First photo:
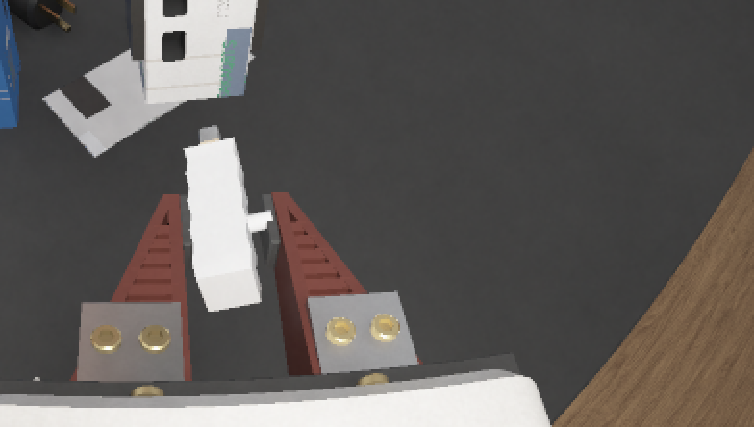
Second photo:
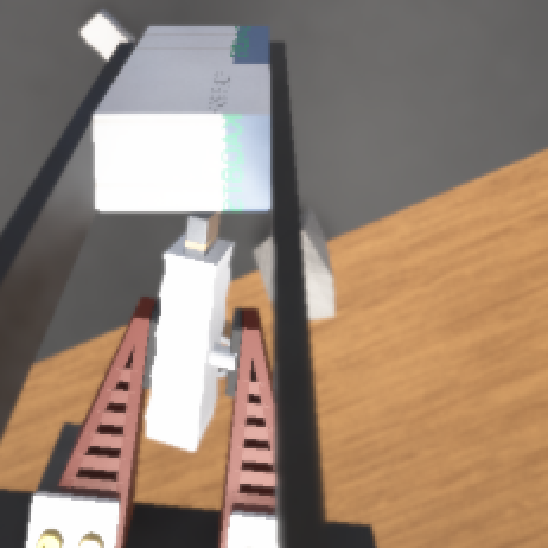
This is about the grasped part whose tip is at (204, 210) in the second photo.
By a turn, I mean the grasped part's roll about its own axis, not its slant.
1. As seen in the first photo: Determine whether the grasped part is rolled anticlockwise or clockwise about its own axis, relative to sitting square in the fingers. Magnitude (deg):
16° anticlockwise
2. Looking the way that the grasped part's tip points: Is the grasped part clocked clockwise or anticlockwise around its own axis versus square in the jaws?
Anticlockwise
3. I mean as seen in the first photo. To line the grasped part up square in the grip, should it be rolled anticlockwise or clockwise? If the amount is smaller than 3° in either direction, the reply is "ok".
Clockwise
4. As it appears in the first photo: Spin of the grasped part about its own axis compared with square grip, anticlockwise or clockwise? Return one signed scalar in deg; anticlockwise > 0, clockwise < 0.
+16
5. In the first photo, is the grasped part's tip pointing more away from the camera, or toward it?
Away
